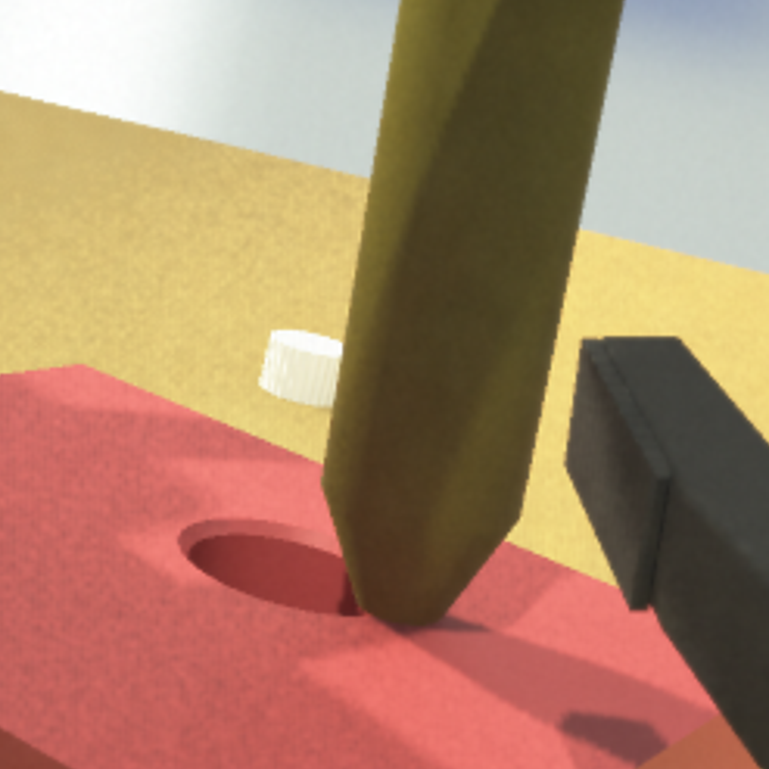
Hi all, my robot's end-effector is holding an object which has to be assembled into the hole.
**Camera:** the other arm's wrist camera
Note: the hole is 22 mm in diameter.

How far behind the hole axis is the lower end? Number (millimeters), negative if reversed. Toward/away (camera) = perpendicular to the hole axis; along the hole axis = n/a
-5.8

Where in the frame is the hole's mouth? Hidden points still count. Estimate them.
[294, 564]

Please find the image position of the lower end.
[399, 608]

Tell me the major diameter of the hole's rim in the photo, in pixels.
213 px

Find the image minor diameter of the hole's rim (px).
72 px

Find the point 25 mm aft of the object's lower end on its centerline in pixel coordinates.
[444, 366]

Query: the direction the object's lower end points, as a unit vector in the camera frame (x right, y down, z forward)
[-0.12, 0.95, 0.29]

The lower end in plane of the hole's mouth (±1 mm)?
yes

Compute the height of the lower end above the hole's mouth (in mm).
0.5 mm

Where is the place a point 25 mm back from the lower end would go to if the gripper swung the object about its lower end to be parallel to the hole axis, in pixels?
[464, 370]
